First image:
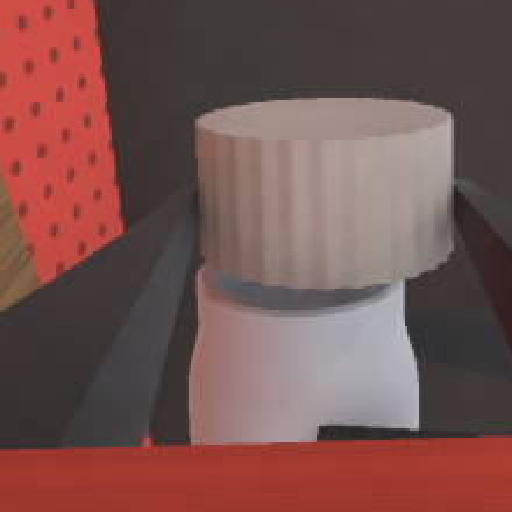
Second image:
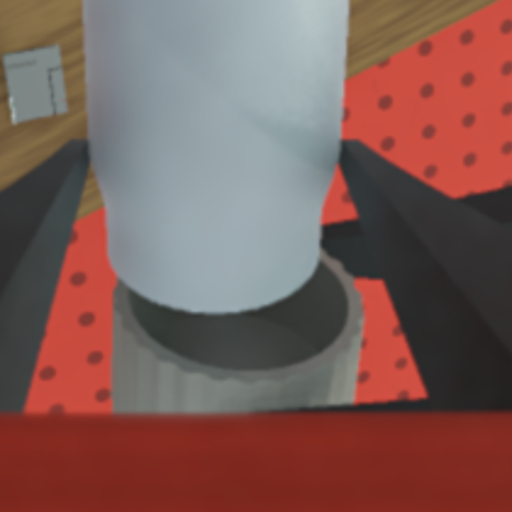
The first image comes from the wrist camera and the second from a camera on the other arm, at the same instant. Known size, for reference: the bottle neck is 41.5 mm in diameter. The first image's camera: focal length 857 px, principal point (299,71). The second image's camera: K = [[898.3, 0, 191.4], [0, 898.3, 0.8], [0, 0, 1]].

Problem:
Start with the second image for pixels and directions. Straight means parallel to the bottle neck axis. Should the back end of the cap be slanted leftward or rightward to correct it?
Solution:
It should be slanted rightward.

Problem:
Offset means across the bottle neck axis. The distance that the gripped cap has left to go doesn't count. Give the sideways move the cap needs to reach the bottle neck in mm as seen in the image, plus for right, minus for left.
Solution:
-5.1 mm

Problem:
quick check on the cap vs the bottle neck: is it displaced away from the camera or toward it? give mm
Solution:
toward the camera, 5.1 mm
